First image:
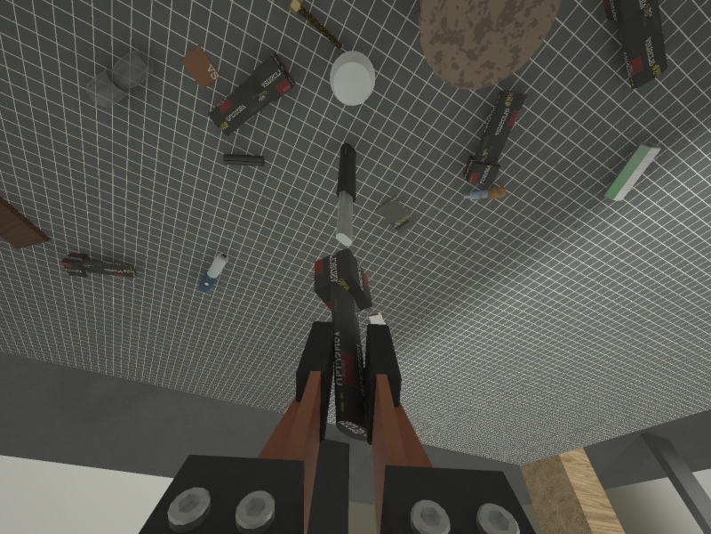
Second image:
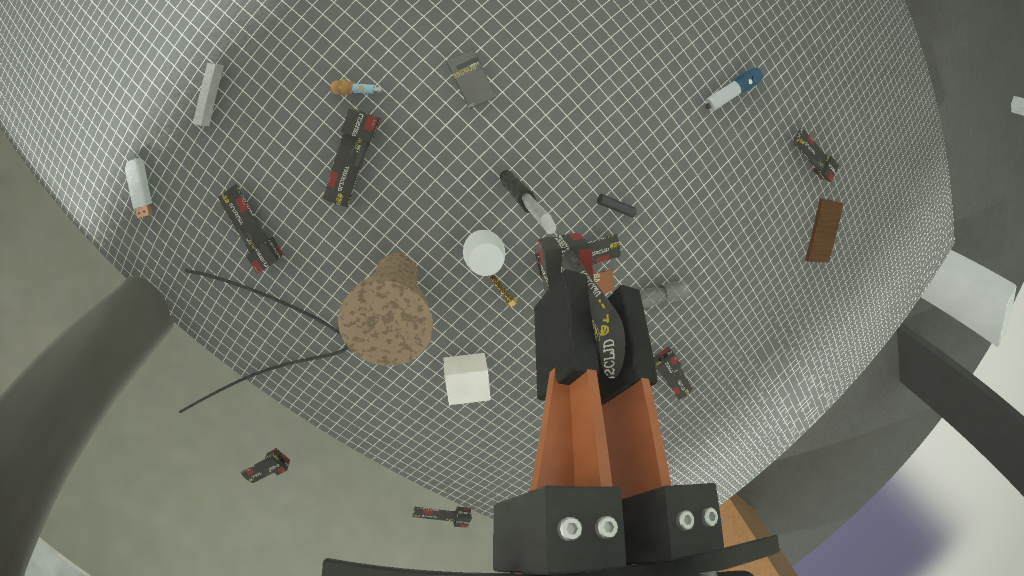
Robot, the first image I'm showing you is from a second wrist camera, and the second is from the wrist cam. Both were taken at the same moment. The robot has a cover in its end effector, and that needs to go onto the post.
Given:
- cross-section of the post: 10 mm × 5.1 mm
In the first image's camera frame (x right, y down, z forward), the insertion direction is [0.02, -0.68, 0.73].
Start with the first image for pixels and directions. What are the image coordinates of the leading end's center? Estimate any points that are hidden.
x=342, y=270

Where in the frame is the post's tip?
x=344, y=239

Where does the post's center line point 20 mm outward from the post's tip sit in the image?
x=342, y=265

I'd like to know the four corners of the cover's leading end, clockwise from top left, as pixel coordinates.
x=313, y=261, x=348, y=247, x=368, y=278, x=336, y=290

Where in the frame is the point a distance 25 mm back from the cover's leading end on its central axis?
x=345, y=317

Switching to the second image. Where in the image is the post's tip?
x=548, y=223

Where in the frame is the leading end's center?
x=561, y=261

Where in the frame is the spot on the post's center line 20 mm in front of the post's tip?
x=560, y=237

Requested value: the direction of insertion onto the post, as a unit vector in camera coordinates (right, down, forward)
[-0.16, -0.41, 0.90]

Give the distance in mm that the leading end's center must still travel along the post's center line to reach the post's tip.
30.5 mm

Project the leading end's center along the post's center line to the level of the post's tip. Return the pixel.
x=543, y=237

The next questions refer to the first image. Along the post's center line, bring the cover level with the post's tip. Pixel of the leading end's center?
x=344, y=229

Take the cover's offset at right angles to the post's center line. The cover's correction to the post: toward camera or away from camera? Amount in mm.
Away from camera, 6.7 mm.

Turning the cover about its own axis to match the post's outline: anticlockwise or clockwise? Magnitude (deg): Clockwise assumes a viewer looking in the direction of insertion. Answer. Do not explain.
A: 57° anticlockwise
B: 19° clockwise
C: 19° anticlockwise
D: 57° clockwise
C

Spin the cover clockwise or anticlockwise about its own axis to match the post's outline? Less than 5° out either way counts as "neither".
Anticlockwise

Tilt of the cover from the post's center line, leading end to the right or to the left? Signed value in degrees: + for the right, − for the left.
-5

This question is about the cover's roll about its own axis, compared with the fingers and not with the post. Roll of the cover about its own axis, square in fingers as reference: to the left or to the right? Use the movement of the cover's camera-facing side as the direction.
Left

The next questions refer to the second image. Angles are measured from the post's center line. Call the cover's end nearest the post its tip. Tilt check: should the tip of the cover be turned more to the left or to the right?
left
